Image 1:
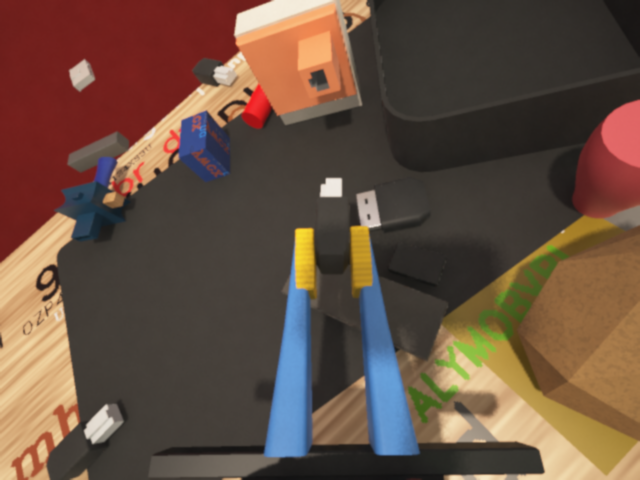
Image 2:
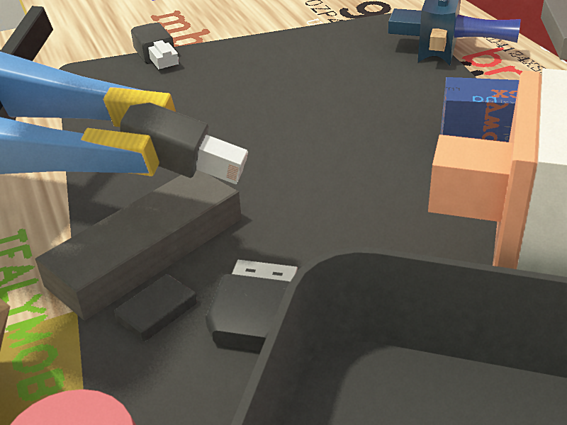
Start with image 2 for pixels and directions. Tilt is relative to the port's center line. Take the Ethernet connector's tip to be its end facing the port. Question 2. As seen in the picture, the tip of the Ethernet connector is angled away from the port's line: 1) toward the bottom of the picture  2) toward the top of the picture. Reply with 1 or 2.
1
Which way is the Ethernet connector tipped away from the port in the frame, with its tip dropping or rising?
dropping
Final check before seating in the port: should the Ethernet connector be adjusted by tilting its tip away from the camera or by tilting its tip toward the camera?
It should be adjusted by tilting its tip 11° toward the camera.
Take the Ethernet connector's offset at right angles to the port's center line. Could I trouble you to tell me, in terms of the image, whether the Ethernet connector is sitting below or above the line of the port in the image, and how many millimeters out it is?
Below, 6.1 mm
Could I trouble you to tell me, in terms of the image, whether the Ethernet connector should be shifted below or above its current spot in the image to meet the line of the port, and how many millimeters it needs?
Above, 6.1 mm
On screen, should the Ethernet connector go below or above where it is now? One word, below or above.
above
